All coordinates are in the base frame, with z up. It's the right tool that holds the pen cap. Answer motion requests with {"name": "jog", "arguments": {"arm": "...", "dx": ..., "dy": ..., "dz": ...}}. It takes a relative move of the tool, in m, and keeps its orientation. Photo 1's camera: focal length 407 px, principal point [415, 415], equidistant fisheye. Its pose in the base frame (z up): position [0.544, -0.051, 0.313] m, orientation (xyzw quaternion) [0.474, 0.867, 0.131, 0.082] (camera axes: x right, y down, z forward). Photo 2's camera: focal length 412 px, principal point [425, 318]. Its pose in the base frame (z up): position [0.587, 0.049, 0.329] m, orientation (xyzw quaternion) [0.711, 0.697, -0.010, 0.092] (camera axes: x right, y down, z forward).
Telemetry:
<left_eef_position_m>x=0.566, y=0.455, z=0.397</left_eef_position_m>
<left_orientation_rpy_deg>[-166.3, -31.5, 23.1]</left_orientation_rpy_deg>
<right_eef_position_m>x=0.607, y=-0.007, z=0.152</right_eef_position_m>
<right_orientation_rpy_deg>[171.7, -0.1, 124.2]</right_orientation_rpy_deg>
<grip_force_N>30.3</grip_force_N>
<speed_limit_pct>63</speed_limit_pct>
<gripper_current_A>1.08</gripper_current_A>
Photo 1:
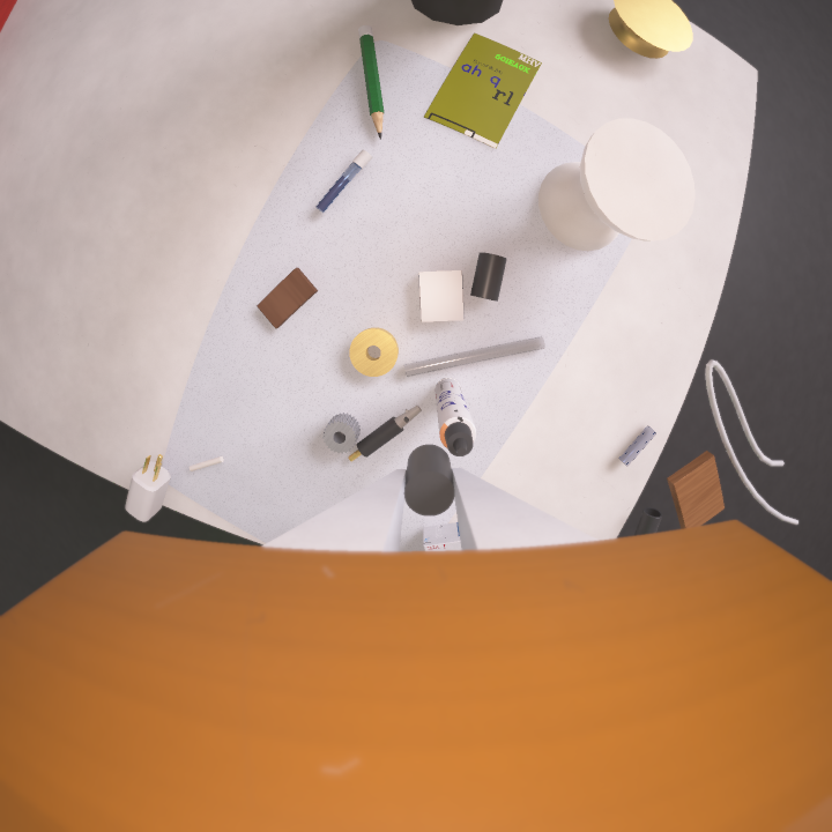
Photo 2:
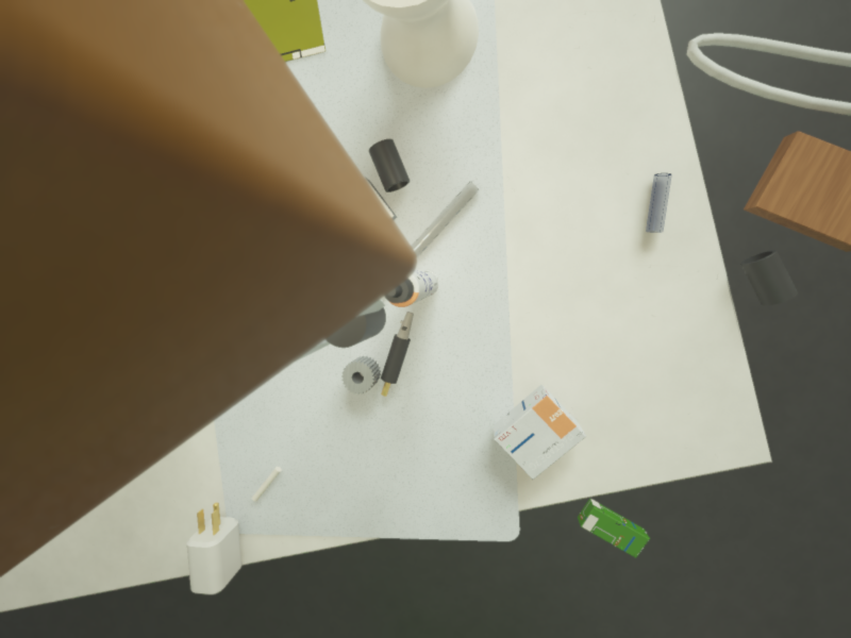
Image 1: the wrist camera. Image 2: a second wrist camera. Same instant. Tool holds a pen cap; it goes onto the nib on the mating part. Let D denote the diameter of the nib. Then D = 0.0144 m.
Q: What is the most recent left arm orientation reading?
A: [-166.3, -31.5, 23.1]

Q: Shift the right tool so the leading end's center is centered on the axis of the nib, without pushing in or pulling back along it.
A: {"name": "jog", "arguments": {"arm": "right", "dx": -0.011, "dy": 0.011, "dz": 0.000}}

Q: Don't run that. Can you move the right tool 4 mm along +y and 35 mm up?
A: {"name": "jog", "arguments": {"arm": "right", "dx": 0.000, "dy": 0.004, "dz": 0.035}}
